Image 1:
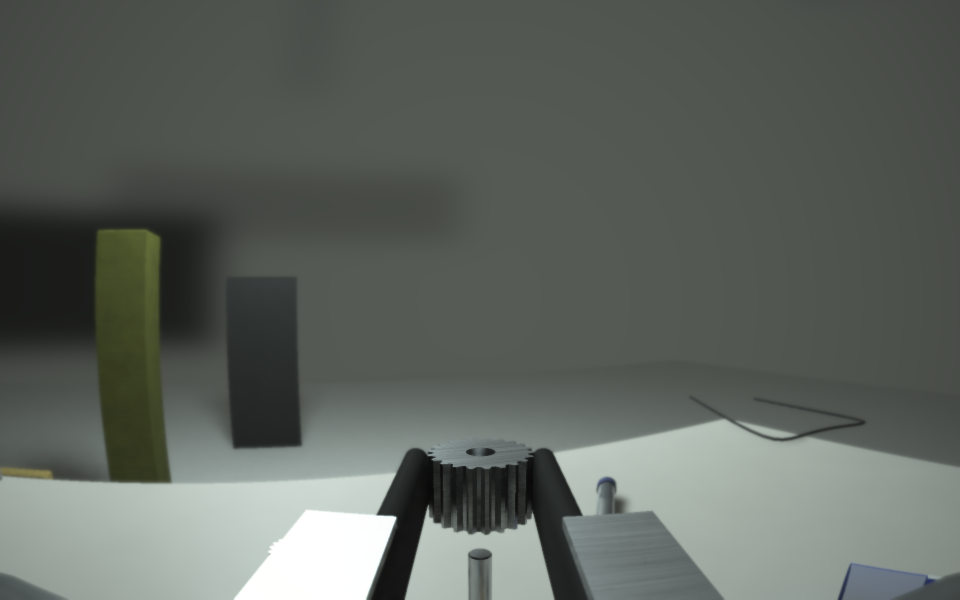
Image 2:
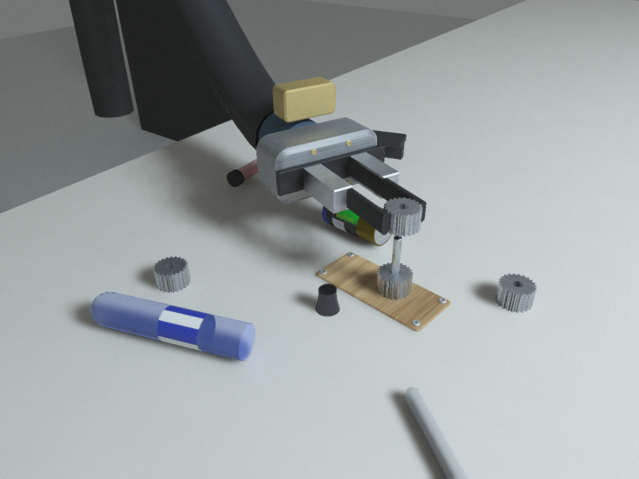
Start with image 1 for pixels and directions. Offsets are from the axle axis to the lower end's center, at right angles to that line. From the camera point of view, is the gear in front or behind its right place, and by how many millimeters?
Behind, 3.1 mm

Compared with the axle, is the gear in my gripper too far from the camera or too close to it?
It's too far from the camera.

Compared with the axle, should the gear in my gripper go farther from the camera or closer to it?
It should go closer to the camera.
